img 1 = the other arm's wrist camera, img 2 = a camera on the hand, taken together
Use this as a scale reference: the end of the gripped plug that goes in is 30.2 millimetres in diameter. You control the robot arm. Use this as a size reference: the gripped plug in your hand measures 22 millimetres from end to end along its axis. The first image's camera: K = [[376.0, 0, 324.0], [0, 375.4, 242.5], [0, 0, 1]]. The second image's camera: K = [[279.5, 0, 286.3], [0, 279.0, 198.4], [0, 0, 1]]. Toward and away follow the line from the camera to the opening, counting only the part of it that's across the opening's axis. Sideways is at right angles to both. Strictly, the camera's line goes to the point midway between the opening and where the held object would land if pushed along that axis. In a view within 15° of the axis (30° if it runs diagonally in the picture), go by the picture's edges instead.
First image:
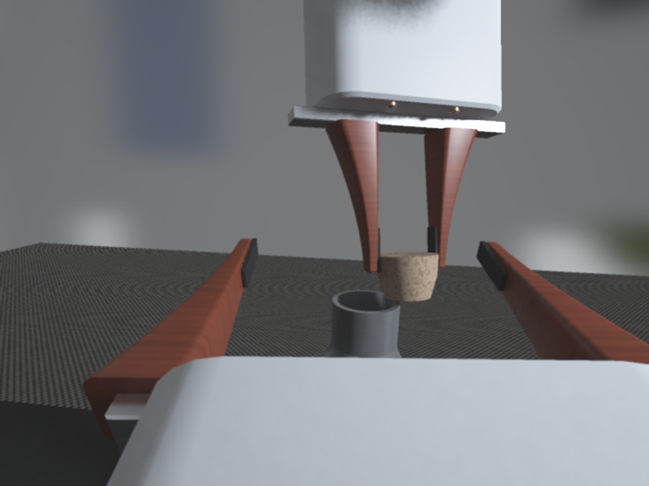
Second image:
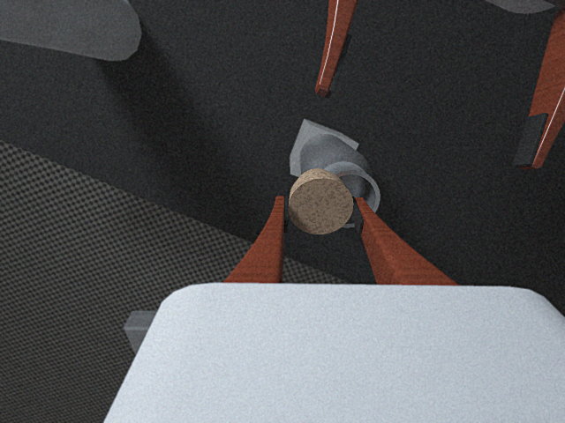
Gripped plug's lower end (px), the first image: (407, 296)
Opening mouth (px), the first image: (365, 300)
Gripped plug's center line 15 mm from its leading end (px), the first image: (406, 268)
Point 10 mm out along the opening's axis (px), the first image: (366, 282)
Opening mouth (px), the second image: (349, 200)
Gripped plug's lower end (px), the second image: (316, 187)
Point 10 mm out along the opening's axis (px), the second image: (352, 206)
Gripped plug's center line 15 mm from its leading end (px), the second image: (319, 200)
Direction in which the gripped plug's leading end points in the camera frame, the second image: [0.00, -0.48, 0.88]
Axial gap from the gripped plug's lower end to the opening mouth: 3 mm
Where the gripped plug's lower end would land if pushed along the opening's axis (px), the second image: (315, 186)
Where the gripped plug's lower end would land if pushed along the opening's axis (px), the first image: (406, 302)

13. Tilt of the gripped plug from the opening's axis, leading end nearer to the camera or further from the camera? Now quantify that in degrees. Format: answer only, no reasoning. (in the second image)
9° nearer

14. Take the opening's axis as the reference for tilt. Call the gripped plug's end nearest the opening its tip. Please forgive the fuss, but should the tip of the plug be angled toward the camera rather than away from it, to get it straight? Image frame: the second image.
No

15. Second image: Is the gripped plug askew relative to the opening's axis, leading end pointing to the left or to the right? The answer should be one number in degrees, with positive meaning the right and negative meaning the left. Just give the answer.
4

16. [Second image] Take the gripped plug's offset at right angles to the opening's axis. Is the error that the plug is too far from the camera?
No

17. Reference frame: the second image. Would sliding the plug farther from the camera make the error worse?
No

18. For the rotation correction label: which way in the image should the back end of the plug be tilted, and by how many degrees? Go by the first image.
Right, 5°

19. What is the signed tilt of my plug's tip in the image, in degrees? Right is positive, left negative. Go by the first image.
5°
